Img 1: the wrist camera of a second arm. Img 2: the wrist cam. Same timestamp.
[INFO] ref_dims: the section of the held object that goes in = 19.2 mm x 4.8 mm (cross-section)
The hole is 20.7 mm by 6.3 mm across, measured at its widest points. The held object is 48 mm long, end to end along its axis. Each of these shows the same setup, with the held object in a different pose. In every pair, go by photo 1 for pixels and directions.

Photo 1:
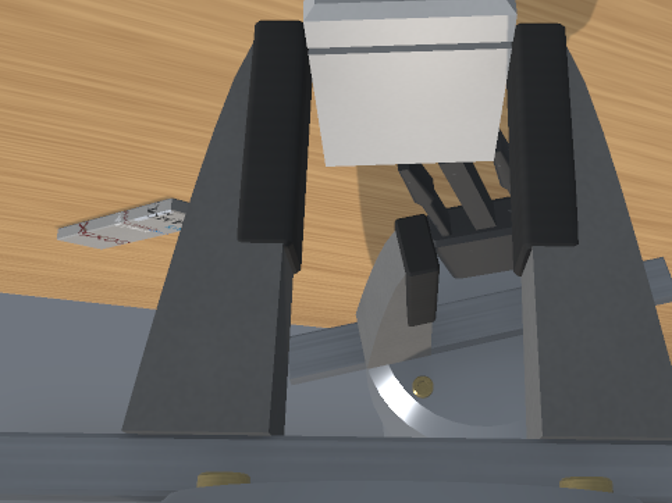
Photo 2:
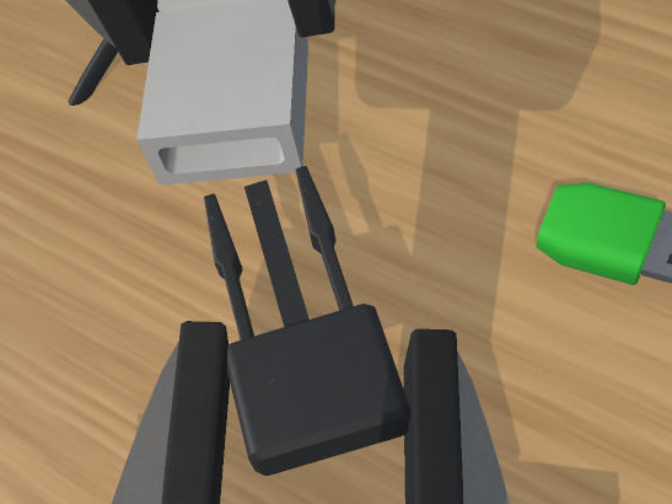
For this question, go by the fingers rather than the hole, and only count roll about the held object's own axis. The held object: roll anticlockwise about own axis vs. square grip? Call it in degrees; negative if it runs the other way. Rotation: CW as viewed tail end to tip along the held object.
9

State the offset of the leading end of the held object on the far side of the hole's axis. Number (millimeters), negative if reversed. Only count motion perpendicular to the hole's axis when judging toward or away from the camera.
1.5

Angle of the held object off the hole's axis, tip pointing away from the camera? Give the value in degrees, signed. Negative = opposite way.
-2

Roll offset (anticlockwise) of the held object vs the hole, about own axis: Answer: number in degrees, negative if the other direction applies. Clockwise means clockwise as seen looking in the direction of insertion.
-1

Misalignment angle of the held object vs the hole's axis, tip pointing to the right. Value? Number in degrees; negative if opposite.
-16
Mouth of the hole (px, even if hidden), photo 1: (408,132)
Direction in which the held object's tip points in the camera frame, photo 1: [-0.28, -0.46, -0.84]

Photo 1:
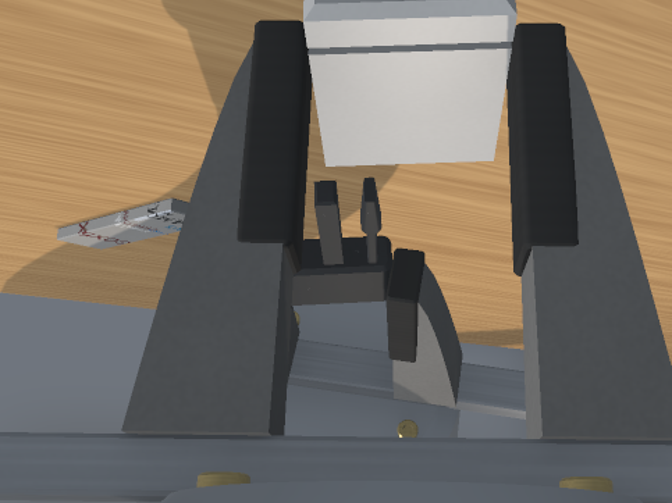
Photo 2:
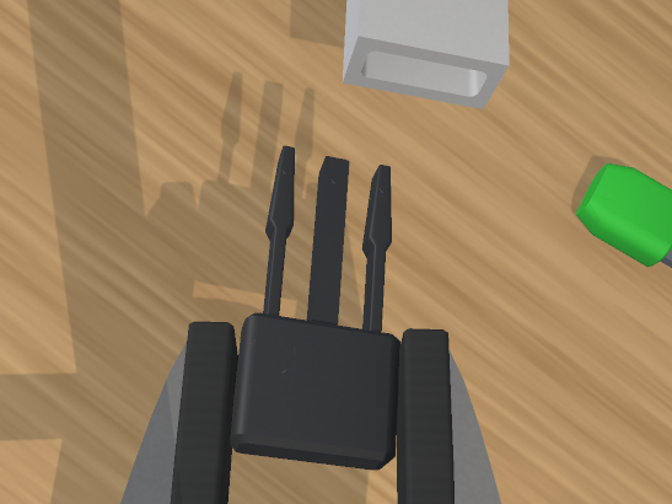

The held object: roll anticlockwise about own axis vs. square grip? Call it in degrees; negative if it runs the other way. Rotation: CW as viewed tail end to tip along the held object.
-12

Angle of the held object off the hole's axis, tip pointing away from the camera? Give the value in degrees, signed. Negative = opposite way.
-1

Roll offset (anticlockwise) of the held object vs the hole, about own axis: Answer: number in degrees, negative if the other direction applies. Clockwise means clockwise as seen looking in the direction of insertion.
-1

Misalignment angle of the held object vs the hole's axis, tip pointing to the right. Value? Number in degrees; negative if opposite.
1
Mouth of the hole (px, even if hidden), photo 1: (408,132)
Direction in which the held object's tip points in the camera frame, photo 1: [0.01, -0.49, -0.87]

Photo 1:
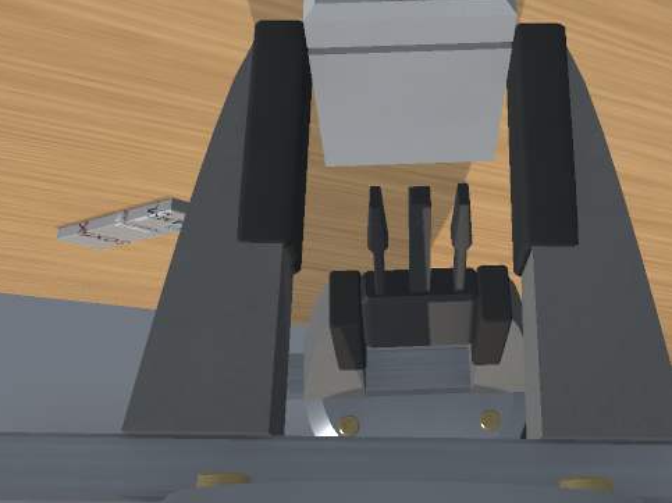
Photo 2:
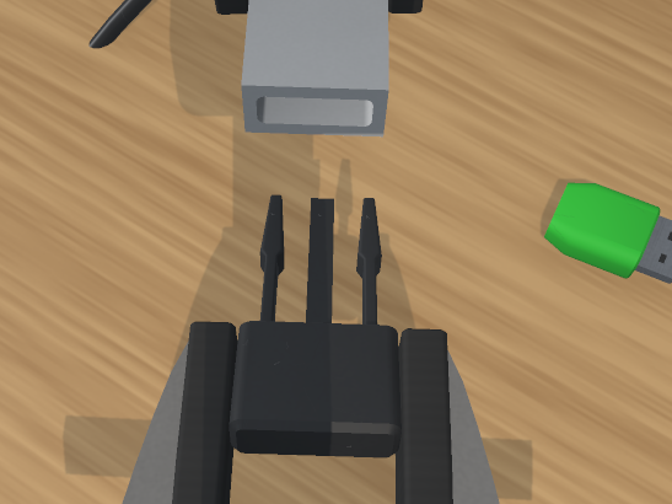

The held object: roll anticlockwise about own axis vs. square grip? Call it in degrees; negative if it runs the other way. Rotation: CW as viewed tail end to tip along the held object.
0

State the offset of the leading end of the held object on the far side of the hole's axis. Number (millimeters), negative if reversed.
-0.1

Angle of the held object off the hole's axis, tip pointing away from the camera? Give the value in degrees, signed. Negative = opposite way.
10

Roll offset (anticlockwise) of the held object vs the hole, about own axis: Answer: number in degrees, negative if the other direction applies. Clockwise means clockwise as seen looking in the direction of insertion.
0

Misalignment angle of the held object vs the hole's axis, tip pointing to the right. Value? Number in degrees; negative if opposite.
-1
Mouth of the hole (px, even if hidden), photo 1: (408,132)
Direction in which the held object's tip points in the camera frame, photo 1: [-0.01, -0.65, -0.76]

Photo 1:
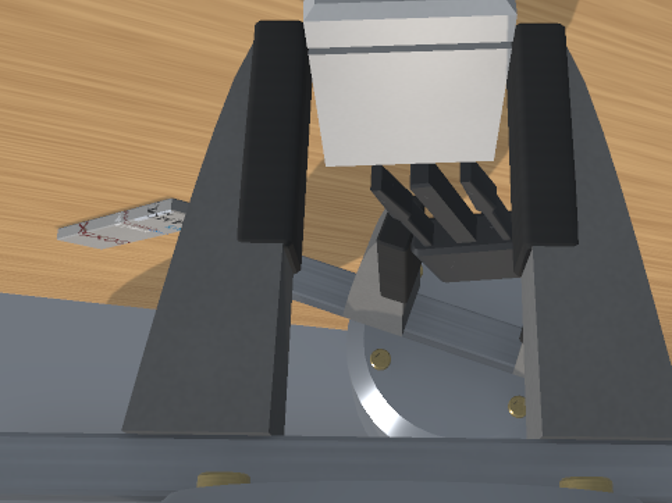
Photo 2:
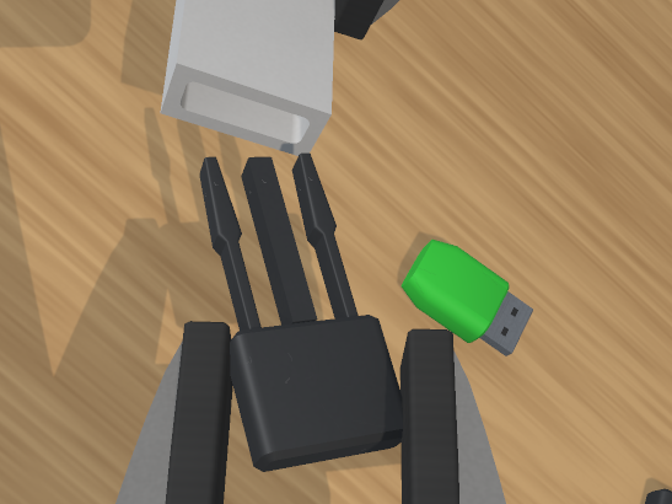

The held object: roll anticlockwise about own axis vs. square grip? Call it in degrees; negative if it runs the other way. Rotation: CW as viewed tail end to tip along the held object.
-18

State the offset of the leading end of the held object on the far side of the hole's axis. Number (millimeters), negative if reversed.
-1.3

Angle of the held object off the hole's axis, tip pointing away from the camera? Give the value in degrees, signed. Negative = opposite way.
-4

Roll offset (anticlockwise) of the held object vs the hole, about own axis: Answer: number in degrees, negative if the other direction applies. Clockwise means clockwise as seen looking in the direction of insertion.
5

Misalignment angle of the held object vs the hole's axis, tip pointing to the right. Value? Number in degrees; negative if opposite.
-19
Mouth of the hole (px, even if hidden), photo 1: (408,132)
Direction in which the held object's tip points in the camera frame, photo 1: [-0.33, -0.42, -0.85]

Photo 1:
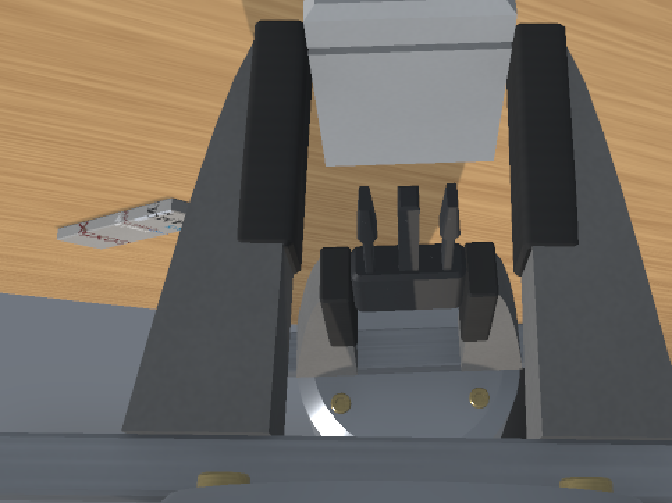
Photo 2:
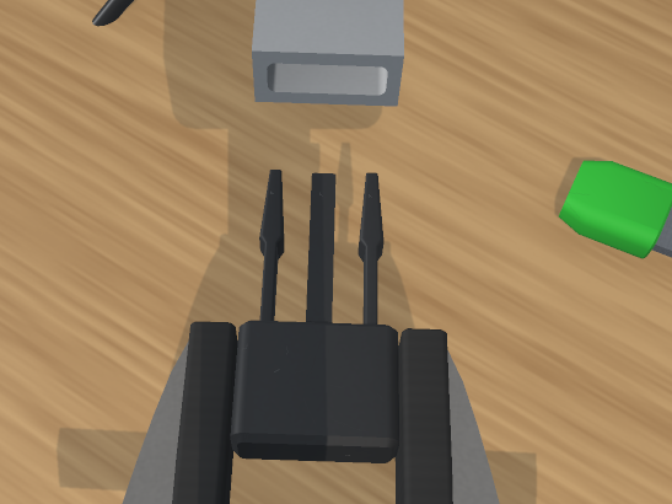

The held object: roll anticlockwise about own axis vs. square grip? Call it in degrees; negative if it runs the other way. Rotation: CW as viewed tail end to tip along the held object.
0

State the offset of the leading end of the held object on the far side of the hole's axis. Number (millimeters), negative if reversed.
0.0

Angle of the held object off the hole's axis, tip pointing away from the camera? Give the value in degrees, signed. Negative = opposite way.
0

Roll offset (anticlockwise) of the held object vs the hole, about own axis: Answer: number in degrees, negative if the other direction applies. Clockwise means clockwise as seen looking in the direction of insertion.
0

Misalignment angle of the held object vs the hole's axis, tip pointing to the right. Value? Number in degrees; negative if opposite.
0
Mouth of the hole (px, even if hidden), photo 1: (408,132)
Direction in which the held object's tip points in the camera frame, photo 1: [0.00, -0.50, -0.86]

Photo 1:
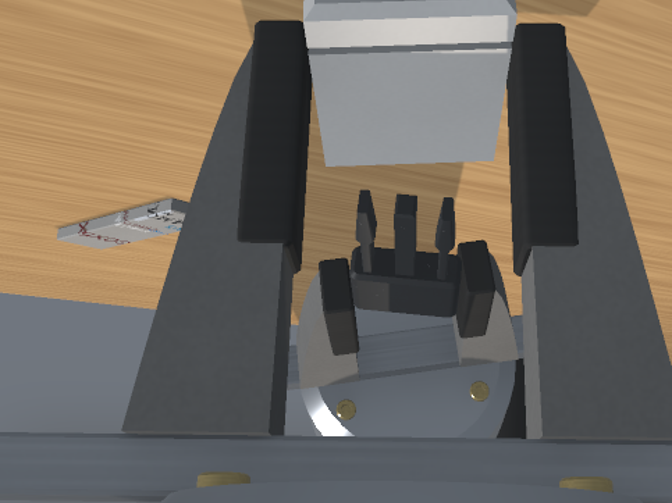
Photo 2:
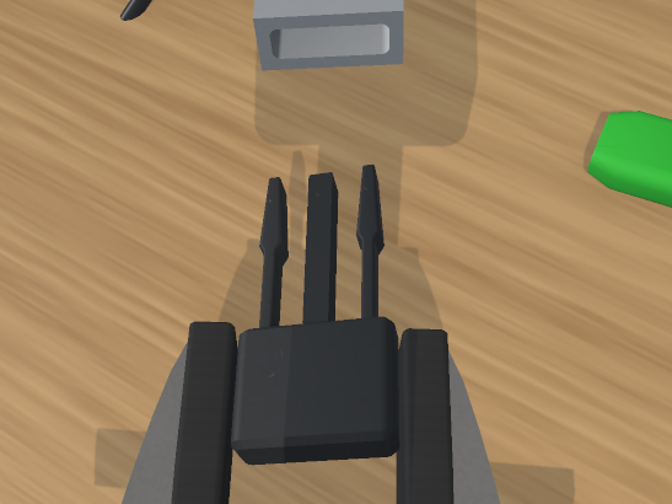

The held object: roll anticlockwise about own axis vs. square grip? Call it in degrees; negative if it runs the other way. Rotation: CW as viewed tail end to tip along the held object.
14

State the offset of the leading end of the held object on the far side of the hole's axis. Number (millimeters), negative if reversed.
1.8

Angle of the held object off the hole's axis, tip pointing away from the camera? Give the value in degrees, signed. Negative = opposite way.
0

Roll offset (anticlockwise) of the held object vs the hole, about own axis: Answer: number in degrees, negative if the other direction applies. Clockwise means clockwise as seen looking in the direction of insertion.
8

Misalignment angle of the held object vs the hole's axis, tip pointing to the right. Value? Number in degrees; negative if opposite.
0
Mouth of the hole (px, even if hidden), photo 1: (408,132)
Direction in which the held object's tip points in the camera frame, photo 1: [0.00, -0.50, -0.86]
